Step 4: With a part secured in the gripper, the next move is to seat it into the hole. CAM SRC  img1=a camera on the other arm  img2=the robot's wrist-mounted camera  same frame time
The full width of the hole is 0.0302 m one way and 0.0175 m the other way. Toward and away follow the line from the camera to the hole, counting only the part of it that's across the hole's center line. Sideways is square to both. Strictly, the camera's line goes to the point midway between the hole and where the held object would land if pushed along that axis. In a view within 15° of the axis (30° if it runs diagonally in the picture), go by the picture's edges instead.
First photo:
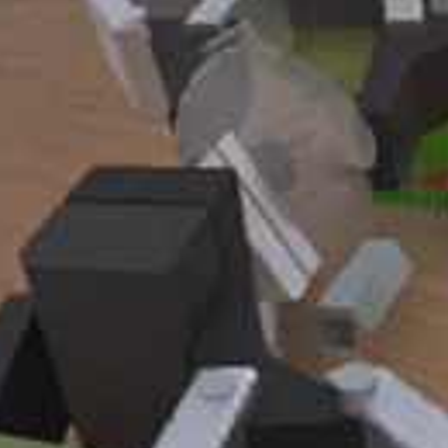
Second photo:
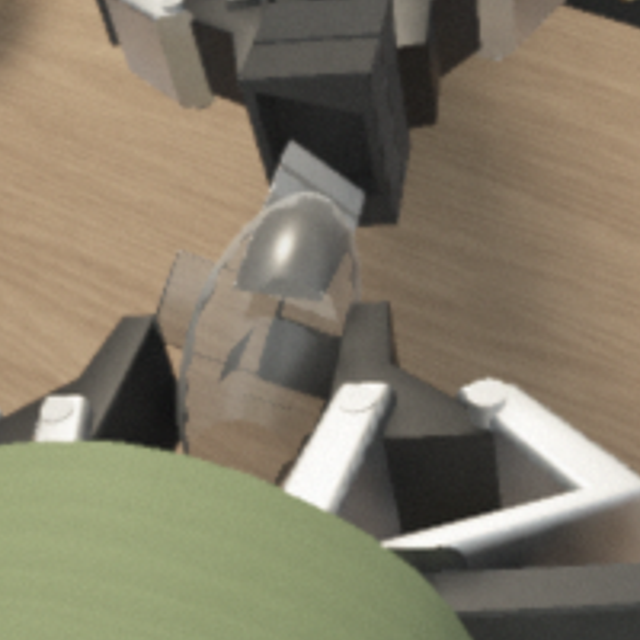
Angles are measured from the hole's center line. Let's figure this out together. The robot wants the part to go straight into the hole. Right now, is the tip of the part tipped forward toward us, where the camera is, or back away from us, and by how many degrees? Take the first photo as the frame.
Back away from us, 1.9 degrees.
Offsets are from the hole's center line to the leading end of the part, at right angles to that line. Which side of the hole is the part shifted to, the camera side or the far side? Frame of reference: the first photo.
The far side, 1.4 mm.
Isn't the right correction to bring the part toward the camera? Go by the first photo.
Yes
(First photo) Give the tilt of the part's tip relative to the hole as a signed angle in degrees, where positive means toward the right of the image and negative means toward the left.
-2.4°
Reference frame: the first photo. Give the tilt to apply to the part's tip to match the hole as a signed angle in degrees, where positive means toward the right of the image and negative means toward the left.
+2.4°
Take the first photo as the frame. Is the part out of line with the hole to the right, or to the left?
right
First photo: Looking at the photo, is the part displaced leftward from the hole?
No
